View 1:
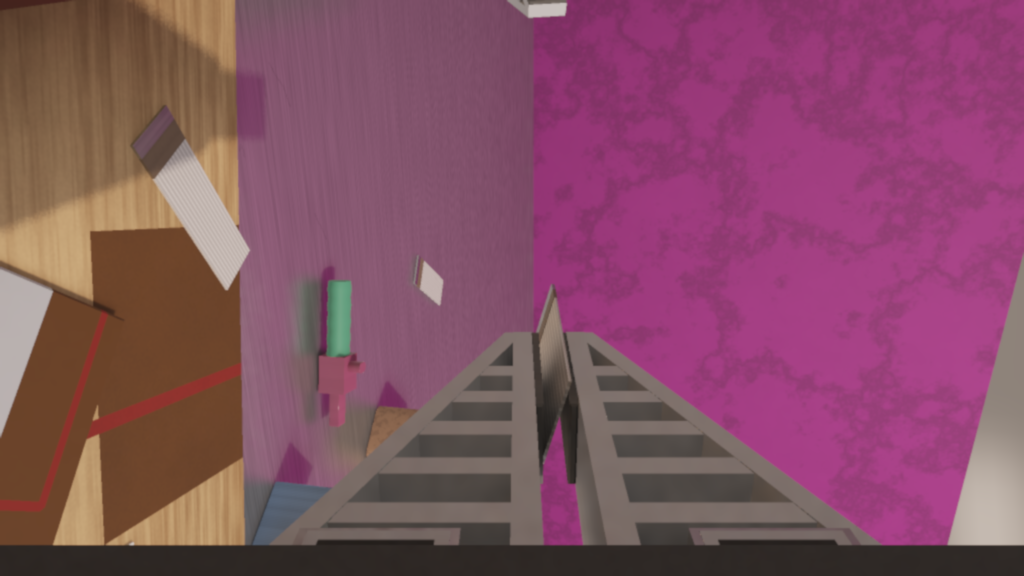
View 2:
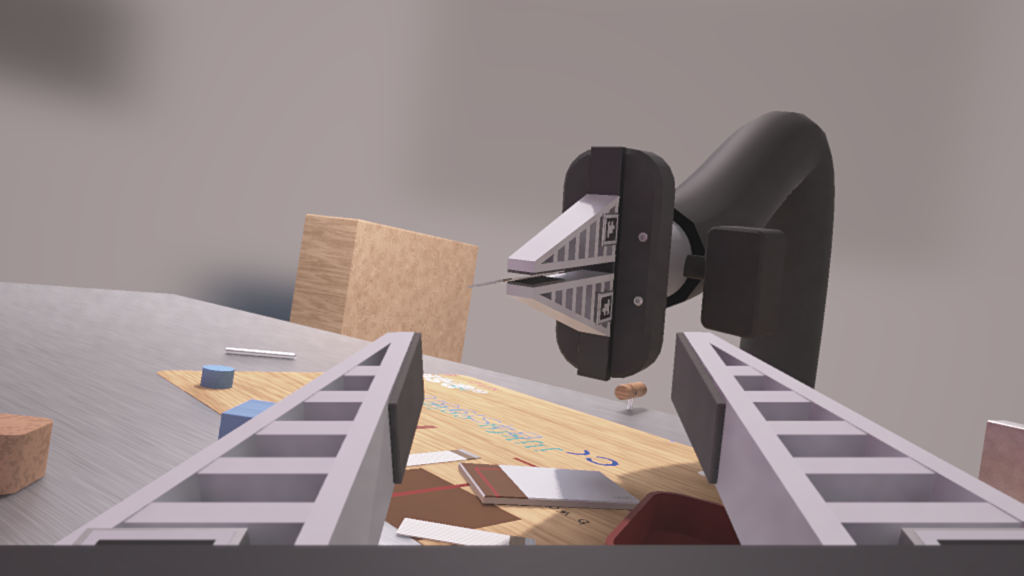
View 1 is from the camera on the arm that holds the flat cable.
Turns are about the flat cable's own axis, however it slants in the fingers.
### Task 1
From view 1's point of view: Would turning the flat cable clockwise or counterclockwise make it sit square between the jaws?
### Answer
Counterclockwise

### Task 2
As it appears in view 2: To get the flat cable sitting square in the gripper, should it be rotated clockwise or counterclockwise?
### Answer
Clockwise

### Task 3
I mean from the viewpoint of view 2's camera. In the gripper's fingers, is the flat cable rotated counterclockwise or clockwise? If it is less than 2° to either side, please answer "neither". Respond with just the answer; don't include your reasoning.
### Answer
Counterclockwise

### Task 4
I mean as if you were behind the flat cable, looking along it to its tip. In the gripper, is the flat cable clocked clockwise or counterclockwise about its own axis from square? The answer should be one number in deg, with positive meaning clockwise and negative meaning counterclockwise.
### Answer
16
